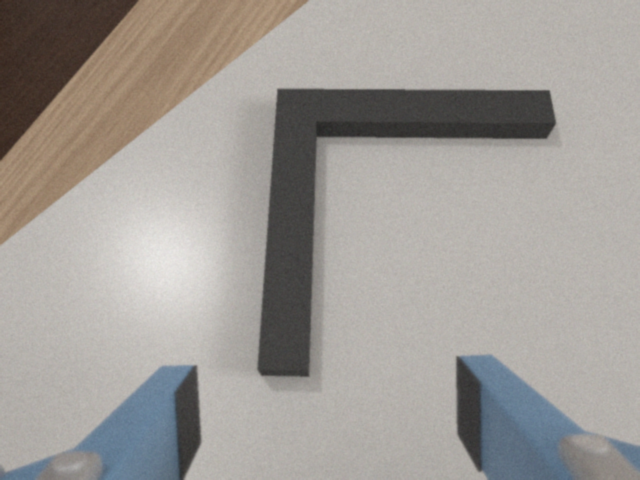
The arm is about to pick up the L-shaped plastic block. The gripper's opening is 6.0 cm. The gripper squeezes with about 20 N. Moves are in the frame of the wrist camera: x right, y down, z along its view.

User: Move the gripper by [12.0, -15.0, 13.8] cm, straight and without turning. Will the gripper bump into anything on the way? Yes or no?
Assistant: No
